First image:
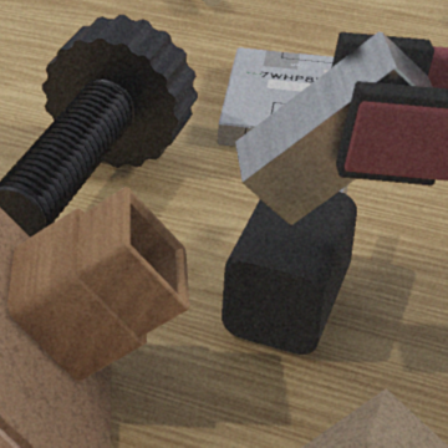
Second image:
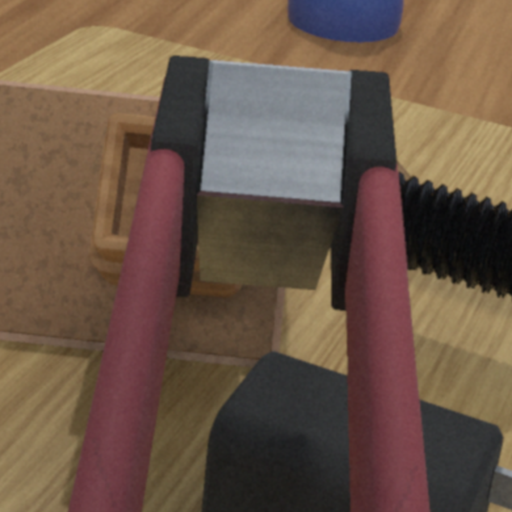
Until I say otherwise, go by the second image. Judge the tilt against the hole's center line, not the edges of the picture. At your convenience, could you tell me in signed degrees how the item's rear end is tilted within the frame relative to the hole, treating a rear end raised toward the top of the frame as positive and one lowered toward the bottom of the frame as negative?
+6°
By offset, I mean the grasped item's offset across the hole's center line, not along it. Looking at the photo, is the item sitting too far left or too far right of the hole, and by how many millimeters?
Too far right, 16 mm
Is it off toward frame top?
No
